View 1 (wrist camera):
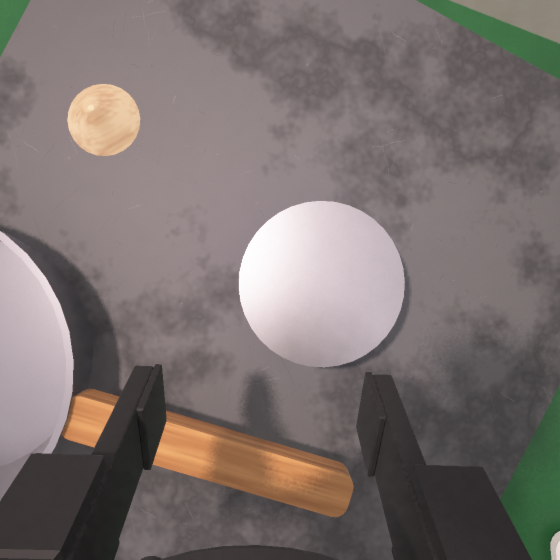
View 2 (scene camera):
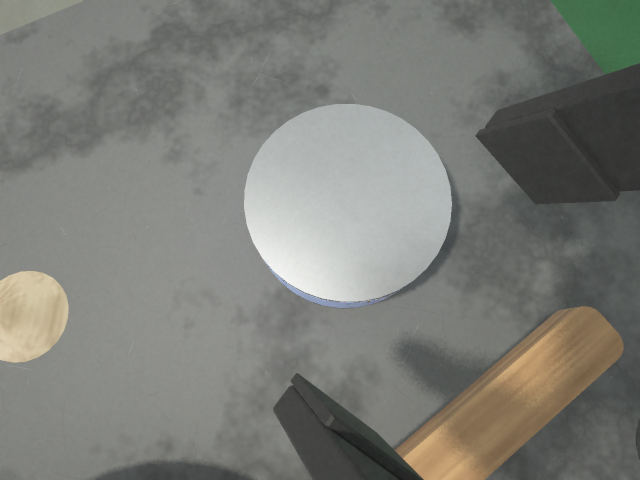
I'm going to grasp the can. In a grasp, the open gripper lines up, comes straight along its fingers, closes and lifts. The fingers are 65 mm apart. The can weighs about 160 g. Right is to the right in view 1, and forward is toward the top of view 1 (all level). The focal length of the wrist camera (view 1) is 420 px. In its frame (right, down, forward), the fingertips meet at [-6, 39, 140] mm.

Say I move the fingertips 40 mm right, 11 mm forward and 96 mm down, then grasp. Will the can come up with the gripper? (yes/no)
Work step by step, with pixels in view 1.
Open fingertips: [278, 325] and [392, 329]
Their height above the table: 13 mm
Way in: a finger hits the can at [277, 353].
Answer: no

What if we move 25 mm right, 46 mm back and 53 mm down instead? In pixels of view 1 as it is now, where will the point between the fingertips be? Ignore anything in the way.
[319, 463]

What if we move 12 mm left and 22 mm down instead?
[231, 380]
